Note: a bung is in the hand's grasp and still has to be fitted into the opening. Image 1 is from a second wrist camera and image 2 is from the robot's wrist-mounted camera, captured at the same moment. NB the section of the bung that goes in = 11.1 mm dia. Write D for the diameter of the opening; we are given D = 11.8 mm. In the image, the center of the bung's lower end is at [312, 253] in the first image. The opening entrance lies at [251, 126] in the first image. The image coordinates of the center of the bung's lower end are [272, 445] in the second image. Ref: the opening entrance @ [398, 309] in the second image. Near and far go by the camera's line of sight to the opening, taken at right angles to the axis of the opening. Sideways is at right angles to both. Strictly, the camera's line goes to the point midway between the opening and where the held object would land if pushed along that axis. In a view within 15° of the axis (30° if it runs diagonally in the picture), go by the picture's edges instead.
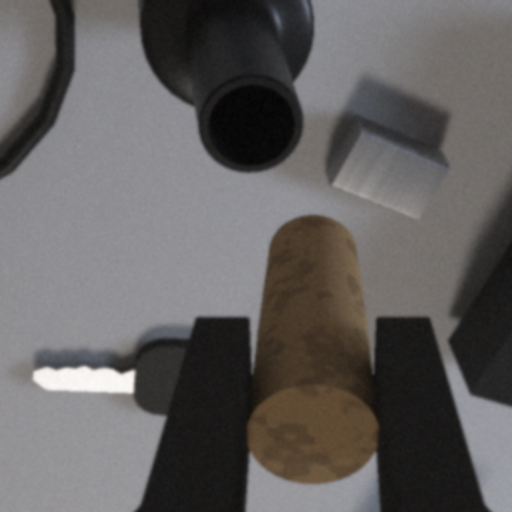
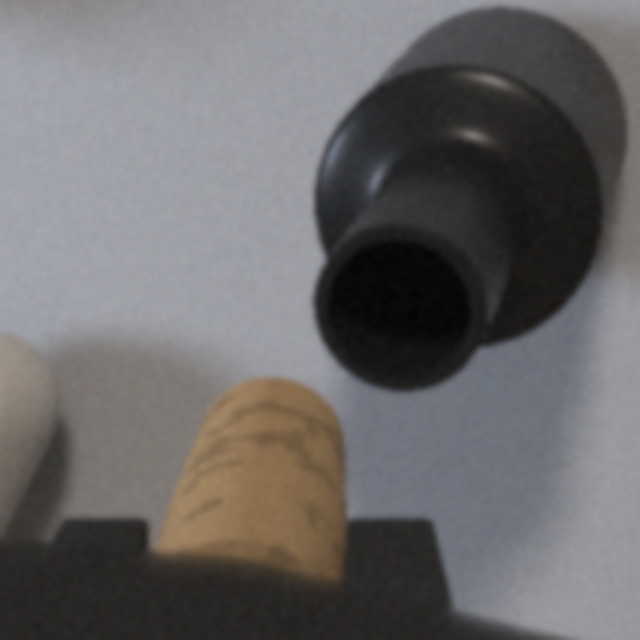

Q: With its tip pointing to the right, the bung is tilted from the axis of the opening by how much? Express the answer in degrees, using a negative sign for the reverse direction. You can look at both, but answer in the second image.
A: -8
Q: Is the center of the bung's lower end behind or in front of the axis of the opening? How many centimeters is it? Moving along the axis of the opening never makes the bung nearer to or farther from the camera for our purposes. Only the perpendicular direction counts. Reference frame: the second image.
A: behind, 0.2 cm
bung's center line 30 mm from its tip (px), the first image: [312, 431]
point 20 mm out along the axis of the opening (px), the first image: [269, 198]
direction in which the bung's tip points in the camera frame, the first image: [0.00, -0.62, 0.78]
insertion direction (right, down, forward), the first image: [-0.15, -0.62, 0.77]
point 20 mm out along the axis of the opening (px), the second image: [354, 385]
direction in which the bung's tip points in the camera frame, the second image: [0.00, -0.31, 0.95]
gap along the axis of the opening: 3.3 cm
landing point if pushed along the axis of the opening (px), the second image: [359, 309]
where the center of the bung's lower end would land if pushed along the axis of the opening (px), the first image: [275, 123]
